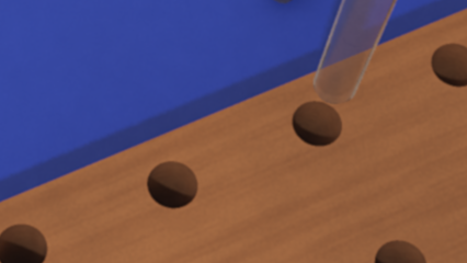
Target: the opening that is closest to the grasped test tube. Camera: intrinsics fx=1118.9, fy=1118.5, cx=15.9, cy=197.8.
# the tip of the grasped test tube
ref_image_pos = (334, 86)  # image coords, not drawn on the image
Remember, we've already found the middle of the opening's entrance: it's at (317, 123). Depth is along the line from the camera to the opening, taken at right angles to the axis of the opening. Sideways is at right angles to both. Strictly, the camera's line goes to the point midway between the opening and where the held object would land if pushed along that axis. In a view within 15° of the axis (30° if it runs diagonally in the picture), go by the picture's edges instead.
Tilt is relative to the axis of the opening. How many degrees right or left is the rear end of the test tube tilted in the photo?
4.5° left.
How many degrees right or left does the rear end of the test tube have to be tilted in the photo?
4.5° right.
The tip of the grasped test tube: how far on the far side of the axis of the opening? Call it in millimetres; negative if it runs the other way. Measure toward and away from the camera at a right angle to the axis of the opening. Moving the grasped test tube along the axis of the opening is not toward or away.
3.4
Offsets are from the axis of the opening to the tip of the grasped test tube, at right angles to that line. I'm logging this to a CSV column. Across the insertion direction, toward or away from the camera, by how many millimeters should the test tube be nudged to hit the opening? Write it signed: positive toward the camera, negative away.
3.4
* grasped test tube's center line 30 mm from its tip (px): (367, 5)
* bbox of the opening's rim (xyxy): [292, 101, 341, 146]
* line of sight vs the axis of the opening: 28.6°
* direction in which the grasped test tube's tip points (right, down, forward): [0.07, 0.38, 0.92]
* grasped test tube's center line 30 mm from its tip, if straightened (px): (380, 10)
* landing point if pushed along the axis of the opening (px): (320, 109)
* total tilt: 4.6°
